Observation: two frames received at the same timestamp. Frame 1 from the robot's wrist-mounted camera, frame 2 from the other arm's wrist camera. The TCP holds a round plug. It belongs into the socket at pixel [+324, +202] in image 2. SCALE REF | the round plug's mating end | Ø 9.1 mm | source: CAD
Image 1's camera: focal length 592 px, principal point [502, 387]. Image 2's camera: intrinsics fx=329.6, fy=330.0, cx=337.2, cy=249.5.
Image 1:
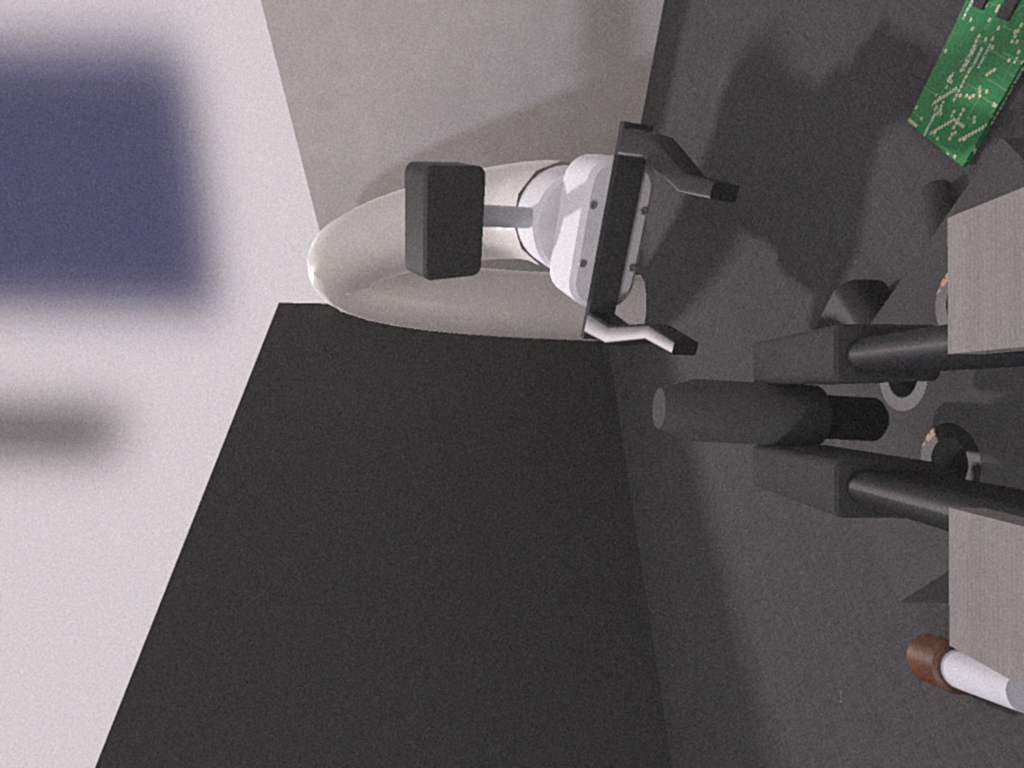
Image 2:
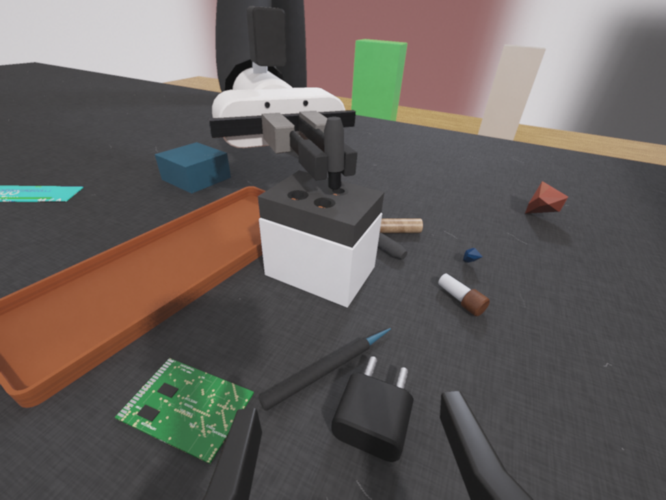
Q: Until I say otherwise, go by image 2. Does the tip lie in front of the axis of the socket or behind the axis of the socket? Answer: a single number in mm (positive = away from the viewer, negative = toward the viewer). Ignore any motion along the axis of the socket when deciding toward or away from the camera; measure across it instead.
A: +7.7

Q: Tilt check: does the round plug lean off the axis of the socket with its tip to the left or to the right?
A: right

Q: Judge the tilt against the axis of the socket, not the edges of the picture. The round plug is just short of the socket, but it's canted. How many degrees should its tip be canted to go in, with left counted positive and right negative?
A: +3°

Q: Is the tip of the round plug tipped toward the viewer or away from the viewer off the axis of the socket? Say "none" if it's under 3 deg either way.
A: none

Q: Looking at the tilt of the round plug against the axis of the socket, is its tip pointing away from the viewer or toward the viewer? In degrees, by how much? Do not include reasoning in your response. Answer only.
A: toward, 2 deg
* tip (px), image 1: [878, 419]
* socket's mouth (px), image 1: [902, 375]
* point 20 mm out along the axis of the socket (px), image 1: [809, 374]
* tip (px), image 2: [334, 188]
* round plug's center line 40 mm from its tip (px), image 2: [334, 128]
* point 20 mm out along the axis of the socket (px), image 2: [325, 175]
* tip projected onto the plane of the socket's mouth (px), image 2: [334, 197]
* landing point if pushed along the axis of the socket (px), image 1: [915, 420]
